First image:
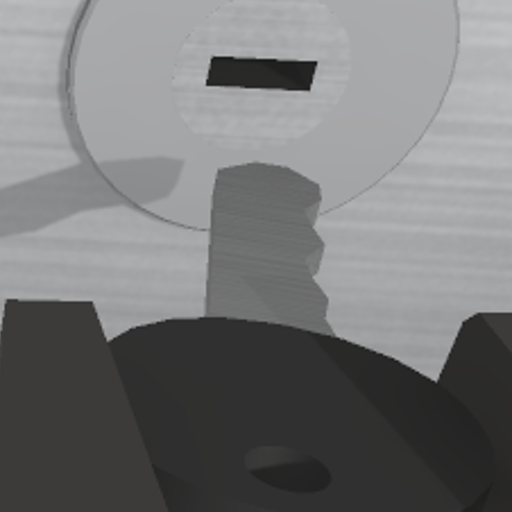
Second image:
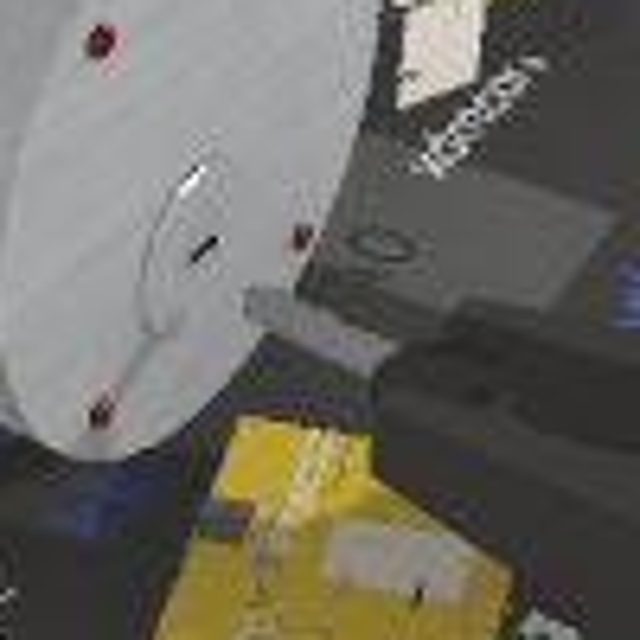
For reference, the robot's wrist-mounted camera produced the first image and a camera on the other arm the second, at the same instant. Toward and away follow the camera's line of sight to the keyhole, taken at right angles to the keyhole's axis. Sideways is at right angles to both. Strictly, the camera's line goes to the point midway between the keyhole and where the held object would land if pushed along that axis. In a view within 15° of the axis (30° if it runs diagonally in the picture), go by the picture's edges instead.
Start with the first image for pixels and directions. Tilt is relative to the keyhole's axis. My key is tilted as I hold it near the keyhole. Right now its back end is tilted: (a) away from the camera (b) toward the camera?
b
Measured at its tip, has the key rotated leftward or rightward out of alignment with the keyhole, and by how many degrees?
Rightward, 6°
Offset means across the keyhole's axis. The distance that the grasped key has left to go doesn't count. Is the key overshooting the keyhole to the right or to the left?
left
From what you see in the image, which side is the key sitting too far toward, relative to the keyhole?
The left
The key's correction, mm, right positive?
2.6 mm
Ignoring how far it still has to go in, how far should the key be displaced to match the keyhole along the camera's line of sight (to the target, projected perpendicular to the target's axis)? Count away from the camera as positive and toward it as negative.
-3.6 mm
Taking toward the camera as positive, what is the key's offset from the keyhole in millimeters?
-3.6 mm
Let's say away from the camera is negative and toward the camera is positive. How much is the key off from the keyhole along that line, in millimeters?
-3.6 mm
